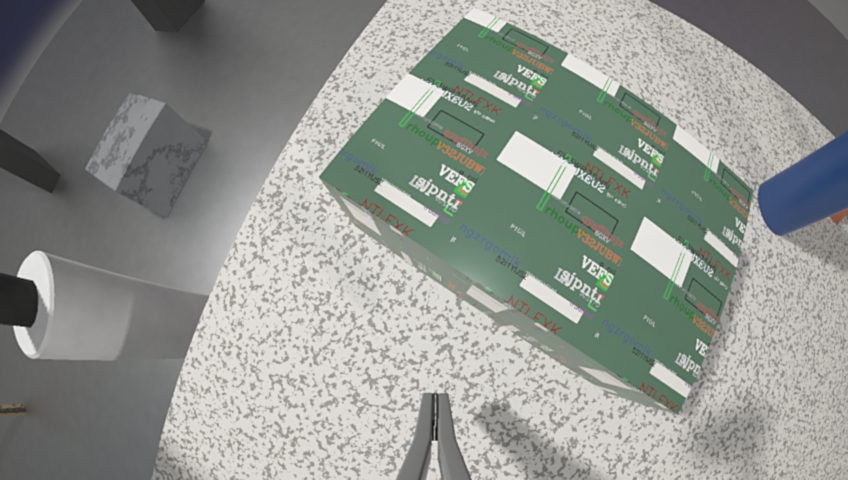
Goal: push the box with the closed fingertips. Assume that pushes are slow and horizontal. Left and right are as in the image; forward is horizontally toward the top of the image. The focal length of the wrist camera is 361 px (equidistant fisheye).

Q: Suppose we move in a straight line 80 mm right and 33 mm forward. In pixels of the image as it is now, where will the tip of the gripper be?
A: (616, 317)

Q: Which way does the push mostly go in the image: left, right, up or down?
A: right

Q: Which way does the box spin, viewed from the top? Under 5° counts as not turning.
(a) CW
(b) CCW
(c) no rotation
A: b

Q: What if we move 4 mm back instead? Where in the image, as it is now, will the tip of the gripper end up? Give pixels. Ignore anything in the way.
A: (435, 414)

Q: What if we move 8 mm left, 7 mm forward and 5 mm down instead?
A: (416, 385)
